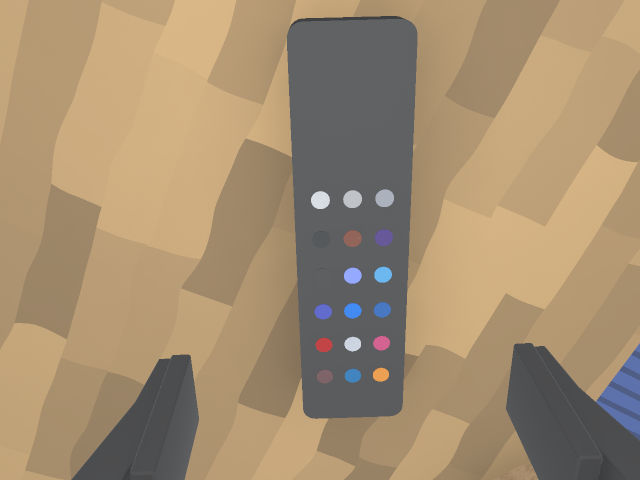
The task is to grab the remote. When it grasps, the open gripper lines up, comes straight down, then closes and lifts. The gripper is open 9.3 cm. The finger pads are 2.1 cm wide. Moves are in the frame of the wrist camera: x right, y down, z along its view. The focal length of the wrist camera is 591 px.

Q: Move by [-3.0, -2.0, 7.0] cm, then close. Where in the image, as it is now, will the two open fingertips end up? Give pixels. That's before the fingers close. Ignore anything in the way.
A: [158, 297] and [383, 290]

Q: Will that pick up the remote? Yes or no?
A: No
